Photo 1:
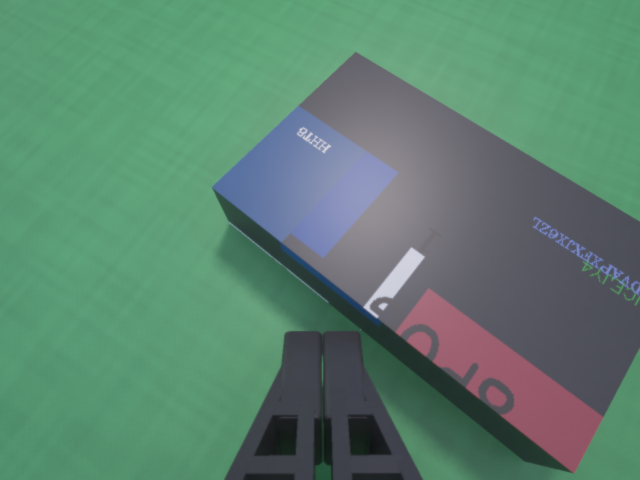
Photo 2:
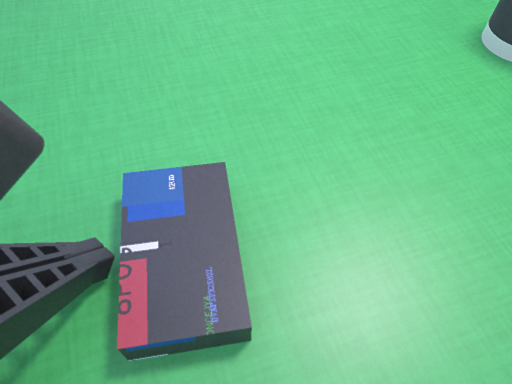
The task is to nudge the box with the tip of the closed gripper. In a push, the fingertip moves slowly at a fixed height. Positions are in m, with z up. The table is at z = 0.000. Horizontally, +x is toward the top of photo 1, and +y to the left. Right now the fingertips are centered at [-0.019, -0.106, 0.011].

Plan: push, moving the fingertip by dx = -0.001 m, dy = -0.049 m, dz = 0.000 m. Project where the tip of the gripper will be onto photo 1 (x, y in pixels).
[500, 360]

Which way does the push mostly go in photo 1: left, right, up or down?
right

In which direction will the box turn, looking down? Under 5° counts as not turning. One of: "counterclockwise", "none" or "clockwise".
counterclockwise

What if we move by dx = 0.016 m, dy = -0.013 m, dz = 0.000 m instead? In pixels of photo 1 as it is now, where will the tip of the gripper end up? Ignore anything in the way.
[366, 298]

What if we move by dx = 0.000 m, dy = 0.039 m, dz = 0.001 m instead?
[180, 354]
